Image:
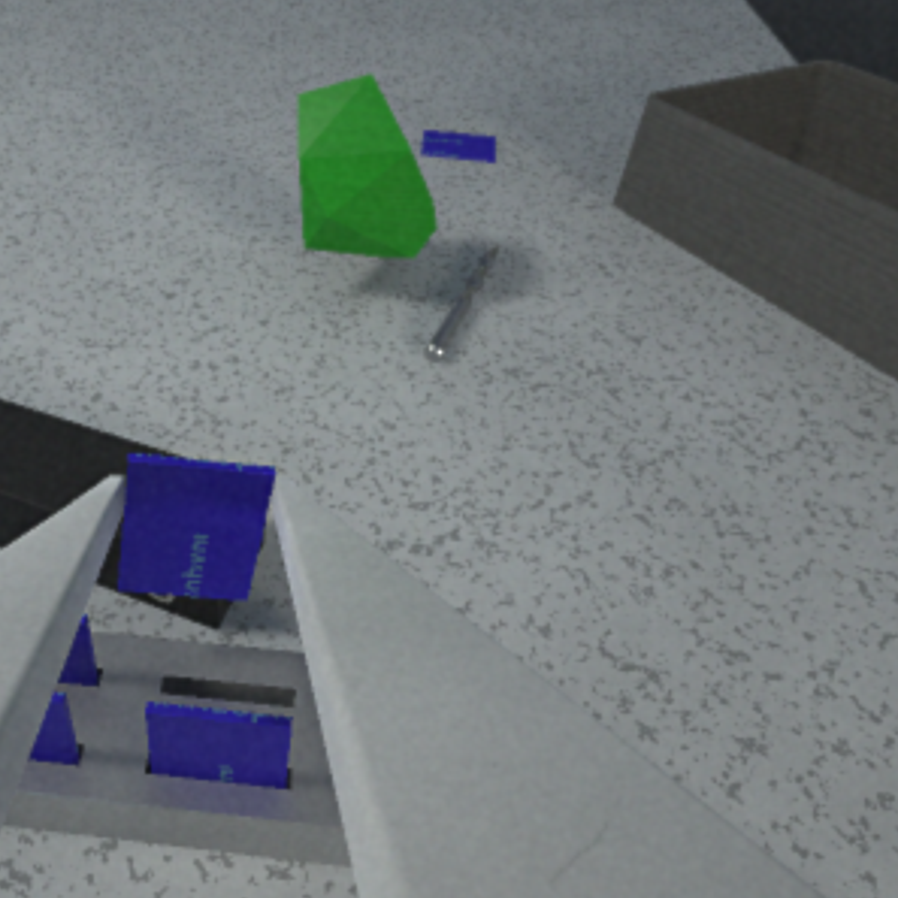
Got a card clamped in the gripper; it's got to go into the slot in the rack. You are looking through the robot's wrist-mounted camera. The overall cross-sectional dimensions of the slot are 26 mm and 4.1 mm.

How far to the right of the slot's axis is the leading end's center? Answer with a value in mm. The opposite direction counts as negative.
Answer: -8.2
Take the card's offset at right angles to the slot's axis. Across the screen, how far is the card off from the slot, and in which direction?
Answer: 8.2 mm to the left
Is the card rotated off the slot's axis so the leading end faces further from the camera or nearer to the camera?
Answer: nearer
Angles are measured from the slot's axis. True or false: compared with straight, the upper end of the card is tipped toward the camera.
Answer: False
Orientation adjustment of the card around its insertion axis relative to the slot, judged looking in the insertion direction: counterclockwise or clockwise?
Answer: clockwise
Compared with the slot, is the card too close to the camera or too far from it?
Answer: Too far
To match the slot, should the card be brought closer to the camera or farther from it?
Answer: Closer
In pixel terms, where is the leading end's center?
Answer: (183, 592)
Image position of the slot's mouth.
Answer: (228, 691)
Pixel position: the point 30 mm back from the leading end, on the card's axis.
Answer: (201, 472)
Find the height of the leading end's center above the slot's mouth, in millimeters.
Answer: 18.6 mm
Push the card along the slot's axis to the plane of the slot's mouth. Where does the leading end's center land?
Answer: (185, 649)
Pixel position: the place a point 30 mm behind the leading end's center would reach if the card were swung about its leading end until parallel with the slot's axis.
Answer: (178, 477)
